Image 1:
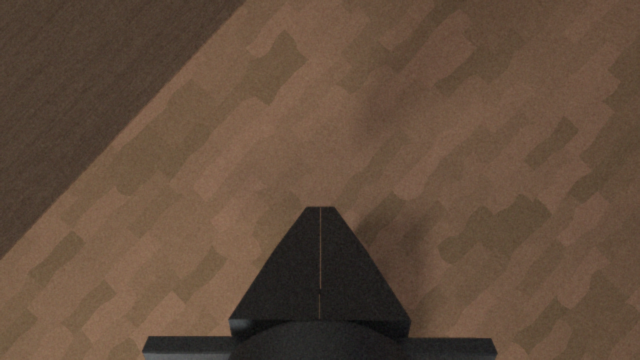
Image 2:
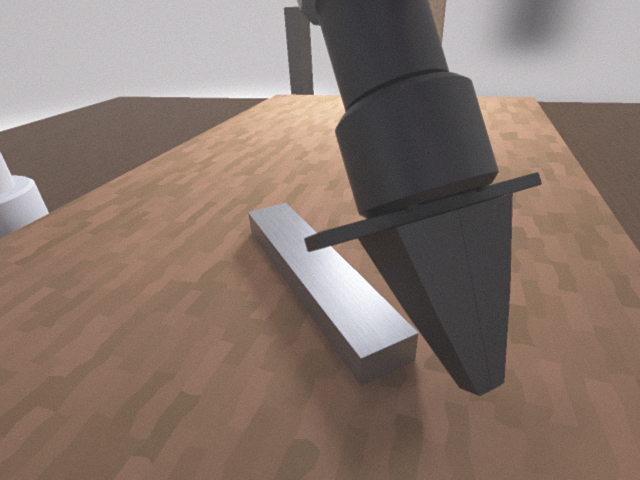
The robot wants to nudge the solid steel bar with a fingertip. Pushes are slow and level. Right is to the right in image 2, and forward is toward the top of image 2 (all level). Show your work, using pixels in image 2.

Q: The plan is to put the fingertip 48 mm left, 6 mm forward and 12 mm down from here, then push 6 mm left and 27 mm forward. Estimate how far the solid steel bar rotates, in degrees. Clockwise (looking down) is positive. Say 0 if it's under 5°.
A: Center of mass: (313, 270)
Path: (364, 398) to (347, 352)
Looking along the push, its line passes 1 mm right of the center of mass.
That leaves almost no lever to turn it.
Answer: 0
